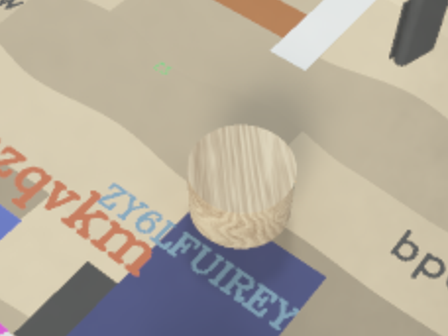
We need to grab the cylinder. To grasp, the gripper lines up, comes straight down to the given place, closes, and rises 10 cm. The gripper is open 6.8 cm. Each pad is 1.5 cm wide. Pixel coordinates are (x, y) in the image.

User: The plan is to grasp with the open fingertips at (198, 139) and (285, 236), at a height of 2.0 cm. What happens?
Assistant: It's held firmly, and lifts cleanly.
